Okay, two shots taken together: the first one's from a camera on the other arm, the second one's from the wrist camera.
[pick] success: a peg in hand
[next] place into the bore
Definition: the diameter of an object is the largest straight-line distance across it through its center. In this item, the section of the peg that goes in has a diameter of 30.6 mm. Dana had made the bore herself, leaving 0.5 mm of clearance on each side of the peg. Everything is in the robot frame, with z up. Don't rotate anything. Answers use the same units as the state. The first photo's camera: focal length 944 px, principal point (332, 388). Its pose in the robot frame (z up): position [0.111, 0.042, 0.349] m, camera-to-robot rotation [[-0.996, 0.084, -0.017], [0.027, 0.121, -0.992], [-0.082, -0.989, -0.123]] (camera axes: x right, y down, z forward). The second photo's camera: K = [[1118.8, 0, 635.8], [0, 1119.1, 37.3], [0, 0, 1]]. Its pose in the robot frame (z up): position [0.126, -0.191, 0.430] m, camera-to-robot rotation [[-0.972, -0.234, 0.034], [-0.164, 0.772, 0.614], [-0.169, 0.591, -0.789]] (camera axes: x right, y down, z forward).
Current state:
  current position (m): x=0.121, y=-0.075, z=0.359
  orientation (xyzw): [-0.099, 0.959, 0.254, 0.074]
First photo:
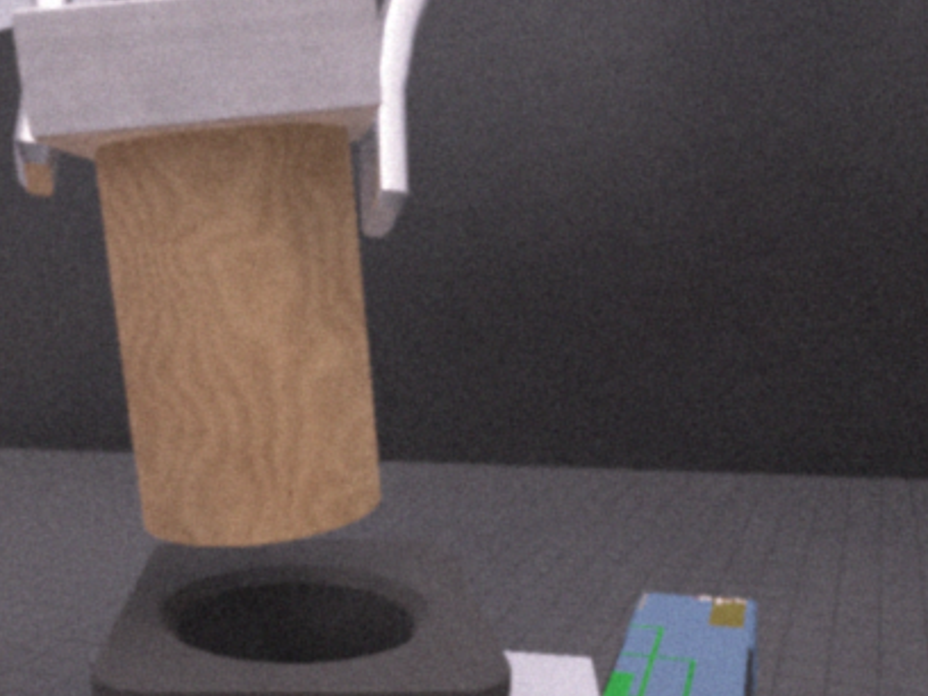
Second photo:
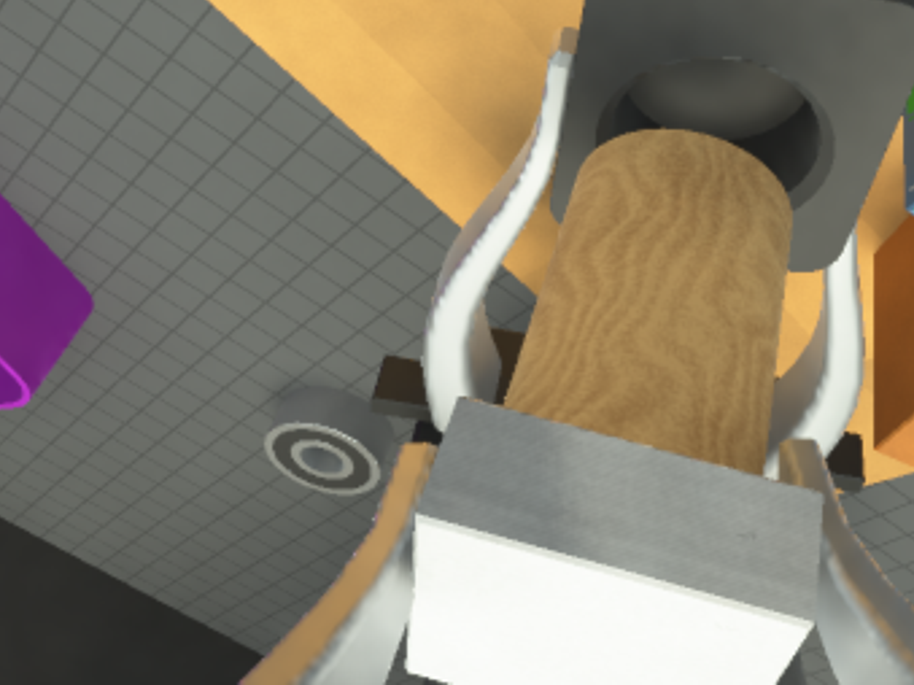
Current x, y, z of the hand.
x=0.121, y=-0.075, z=0.359

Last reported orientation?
[-0.099, 0.959, 0.254, 0.074]
